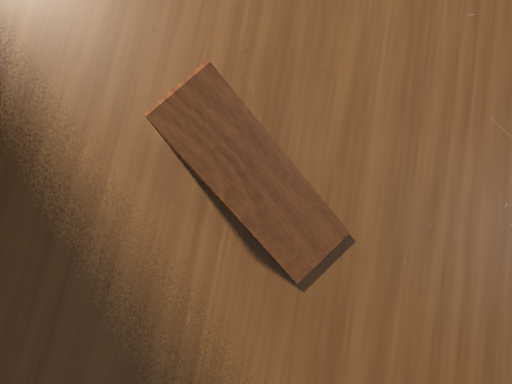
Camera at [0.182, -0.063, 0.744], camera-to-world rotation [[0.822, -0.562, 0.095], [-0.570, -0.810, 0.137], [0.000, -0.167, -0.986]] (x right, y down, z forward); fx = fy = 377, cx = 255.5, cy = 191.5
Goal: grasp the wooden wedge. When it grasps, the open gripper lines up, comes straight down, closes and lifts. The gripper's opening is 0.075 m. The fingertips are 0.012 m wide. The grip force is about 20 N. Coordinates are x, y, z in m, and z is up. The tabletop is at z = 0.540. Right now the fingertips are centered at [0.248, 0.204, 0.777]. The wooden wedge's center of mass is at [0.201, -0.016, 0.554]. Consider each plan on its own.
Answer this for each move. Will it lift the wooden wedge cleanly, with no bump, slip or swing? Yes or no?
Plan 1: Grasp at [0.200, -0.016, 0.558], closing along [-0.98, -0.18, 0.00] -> Yes
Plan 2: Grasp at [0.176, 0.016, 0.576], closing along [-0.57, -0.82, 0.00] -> No
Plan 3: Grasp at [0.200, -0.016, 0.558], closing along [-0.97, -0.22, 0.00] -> Yes
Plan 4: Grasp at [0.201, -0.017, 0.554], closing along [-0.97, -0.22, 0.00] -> Yes
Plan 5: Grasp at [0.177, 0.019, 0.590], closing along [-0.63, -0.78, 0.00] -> No
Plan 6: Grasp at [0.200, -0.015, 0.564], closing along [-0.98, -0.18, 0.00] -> Yes
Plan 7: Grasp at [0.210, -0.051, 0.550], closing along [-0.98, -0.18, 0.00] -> Yes
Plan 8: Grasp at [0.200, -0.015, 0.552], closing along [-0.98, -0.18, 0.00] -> Yes
